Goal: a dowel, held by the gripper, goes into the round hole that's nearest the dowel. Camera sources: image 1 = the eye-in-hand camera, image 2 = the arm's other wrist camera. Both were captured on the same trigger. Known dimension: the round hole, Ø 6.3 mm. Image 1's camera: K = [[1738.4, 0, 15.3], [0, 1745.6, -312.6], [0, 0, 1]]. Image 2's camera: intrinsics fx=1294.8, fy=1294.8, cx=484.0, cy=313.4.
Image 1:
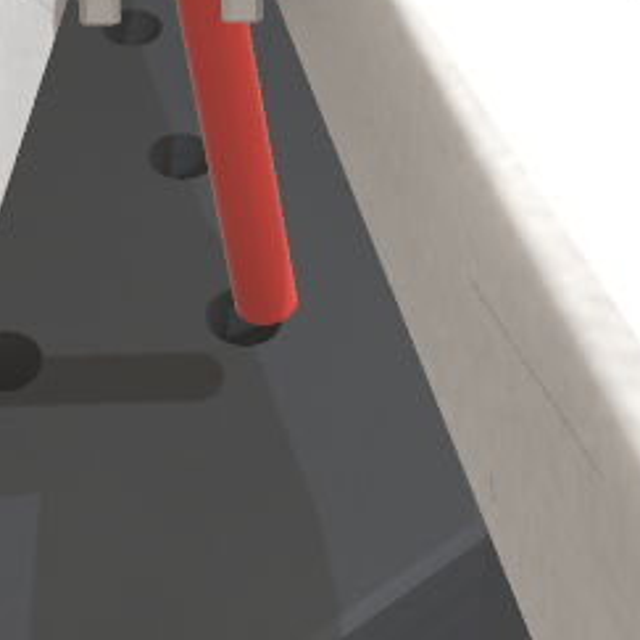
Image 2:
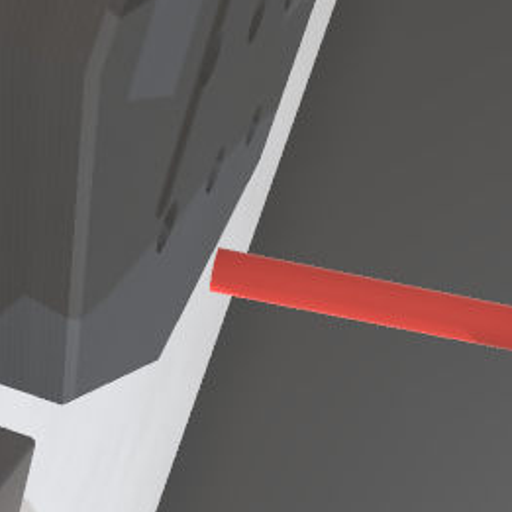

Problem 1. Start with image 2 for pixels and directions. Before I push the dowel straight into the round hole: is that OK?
No. Tilt the dowel's tail end 8° toward the bottom of the picture, pivoting on its tip. Shift the dowel 2.7 mm toward the top of the picture and 5.2 mm to the far side. Then slide it straight in.
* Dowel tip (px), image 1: (265, 302)
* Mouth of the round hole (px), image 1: (243, 316)
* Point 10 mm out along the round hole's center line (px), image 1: (242, 224)
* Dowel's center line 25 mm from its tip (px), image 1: (216, 34)
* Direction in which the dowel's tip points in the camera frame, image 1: [0.20, 0.91, 0.37]
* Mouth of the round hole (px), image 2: (167, 226)
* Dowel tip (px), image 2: (214, 269)
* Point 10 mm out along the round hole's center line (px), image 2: (252, 256)
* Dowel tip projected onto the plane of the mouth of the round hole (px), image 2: (150, 246)
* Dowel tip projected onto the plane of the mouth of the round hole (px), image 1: (266, 370)
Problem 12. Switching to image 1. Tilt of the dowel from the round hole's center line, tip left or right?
Right
